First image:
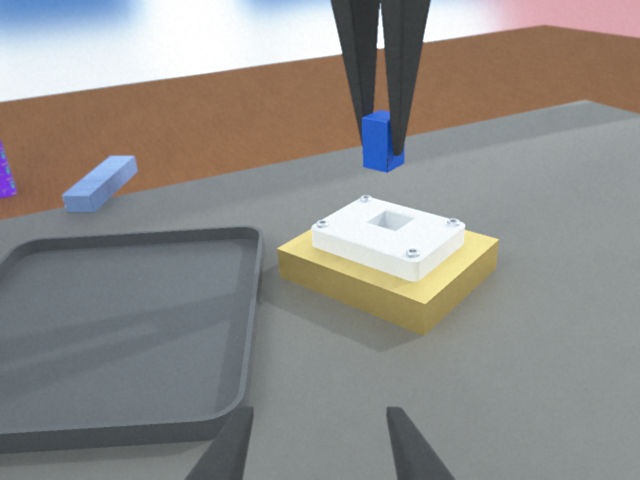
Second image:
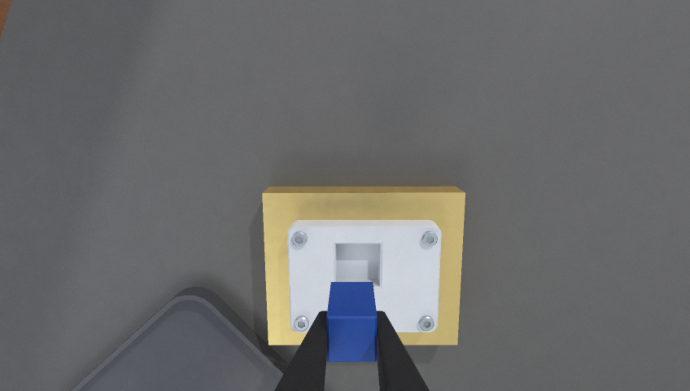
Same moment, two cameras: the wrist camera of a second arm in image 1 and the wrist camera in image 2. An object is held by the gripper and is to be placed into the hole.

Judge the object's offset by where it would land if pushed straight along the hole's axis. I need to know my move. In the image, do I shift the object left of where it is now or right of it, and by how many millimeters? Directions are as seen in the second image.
Right of it, 2.8 mm

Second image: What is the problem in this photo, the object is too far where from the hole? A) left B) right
A

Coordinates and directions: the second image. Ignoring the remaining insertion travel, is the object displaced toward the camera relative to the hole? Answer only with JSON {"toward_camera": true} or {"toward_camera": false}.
{"toward_camera": false}

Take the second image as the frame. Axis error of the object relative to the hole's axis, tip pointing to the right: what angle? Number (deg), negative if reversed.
0

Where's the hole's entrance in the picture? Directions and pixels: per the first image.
(390, 219)

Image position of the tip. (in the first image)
(383, 166)

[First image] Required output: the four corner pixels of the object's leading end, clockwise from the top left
(364, 167), (380, 159), (402, 164), (387, 173)

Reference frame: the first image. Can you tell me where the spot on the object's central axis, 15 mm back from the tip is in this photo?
(383, 138)

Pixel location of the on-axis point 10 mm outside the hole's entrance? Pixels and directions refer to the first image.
(390, 202)

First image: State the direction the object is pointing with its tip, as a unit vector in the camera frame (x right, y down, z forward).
[0.06, 0.88, 0.47]

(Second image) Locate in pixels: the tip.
(351, 300)

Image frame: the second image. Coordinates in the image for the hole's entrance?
(357, 266)

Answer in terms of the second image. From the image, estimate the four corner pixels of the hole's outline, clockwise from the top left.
(335, 244), (380, 244), (379, 287), (335, 287)

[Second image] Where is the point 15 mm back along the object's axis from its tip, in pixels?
(351, 320)

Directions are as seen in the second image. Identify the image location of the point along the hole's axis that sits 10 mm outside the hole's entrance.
(358, 274)

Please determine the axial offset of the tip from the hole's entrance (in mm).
30.8

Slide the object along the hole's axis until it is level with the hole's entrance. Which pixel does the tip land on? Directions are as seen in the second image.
(351, 270)

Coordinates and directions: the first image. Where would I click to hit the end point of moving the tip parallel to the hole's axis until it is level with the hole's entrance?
(383, 219)
